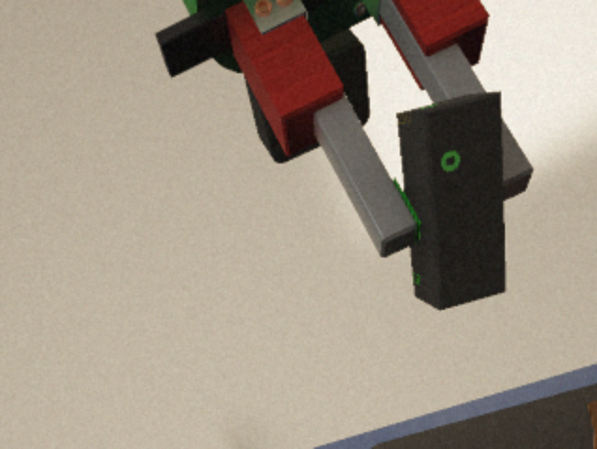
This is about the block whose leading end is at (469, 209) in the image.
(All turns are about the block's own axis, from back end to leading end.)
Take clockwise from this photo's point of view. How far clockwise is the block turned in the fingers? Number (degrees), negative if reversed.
10
